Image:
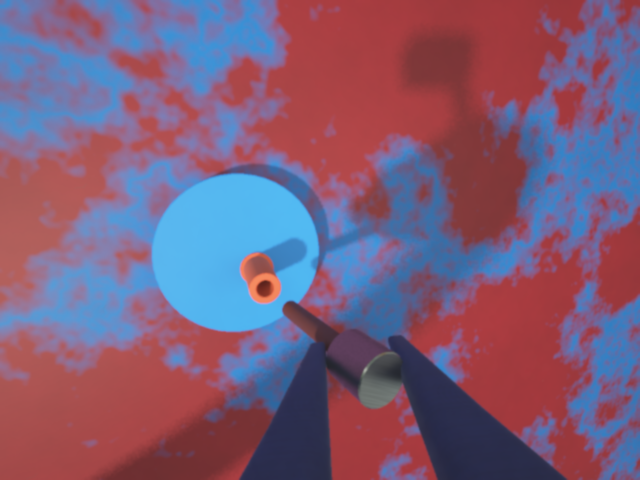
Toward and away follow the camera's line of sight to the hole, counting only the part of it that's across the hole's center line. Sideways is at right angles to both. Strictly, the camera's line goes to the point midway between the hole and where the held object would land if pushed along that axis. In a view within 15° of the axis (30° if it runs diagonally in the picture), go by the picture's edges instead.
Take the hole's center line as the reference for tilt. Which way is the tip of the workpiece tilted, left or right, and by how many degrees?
Left, 13 degrees
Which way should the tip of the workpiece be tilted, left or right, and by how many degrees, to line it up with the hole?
Right, 13 degrees
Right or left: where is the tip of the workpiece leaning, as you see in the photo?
left
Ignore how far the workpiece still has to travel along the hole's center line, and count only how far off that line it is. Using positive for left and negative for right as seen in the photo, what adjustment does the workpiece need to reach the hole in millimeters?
+7.0 mm
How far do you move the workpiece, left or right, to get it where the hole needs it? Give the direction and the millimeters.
7.0 mm left
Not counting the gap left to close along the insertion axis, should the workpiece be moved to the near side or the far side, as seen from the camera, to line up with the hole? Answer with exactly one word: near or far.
near
